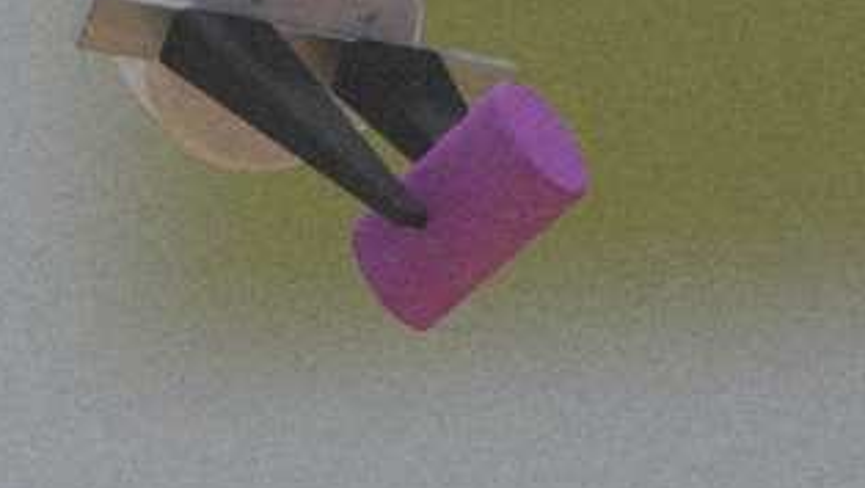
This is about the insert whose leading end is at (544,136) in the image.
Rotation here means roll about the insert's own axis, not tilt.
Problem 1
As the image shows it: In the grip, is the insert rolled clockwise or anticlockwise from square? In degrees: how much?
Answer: Anticlockwise, 15.6 degrees
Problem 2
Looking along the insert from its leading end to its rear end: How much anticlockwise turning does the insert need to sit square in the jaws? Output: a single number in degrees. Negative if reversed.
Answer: -15.6
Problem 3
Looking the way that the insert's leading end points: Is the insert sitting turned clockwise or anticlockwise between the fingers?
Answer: Clockwise
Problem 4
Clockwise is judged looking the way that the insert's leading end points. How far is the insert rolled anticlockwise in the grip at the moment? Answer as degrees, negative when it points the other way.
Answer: -15.6
